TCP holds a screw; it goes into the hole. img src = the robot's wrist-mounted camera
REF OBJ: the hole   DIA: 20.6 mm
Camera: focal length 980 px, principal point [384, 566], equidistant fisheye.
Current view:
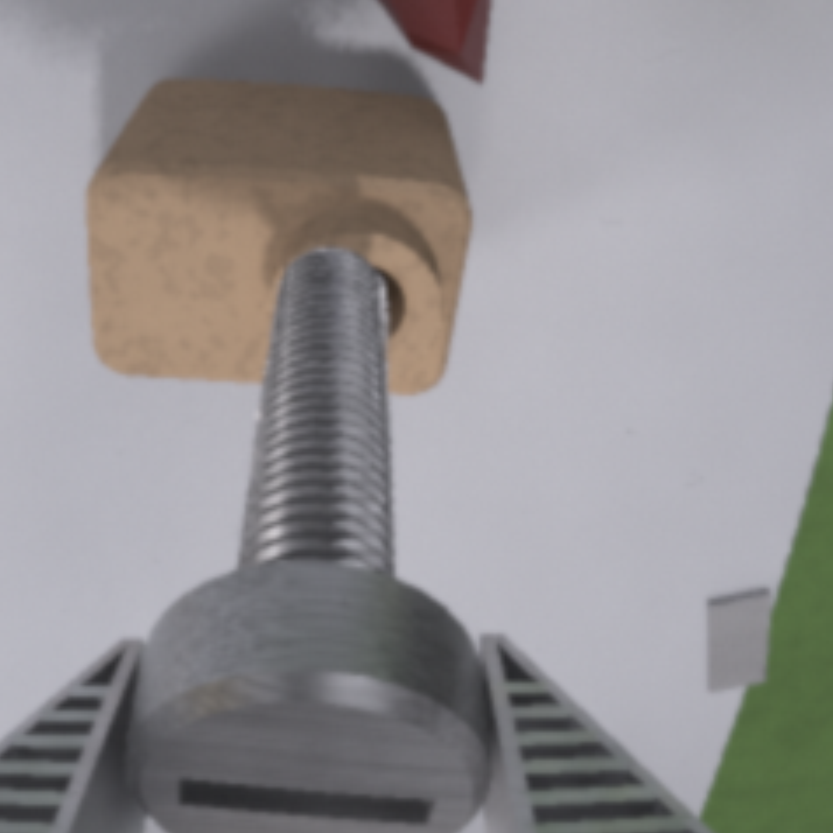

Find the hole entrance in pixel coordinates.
[355, 311]
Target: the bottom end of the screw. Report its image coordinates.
[331, 292]
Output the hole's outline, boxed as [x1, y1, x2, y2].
[305, 266, 406, 354]
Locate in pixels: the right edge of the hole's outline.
[406, 312]
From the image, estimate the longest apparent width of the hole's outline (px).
102 px
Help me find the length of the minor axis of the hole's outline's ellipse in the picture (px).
87 px
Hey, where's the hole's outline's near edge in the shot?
[357, 266]
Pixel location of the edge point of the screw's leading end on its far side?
[330, 334]
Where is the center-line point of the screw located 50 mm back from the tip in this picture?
[321, 459]
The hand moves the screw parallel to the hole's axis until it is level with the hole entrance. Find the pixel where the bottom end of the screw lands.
[333, 256]
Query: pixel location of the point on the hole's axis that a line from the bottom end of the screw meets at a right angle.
[355, 350]
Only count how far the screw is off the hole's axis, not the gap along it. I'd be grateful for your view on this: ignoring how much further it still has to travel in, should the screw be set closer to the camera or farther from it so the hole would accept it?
farther
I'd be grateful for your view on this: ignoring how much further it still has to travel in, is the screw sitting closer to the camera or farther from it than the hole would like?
closer
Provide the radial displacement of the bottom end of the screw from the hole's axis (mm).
13 mm
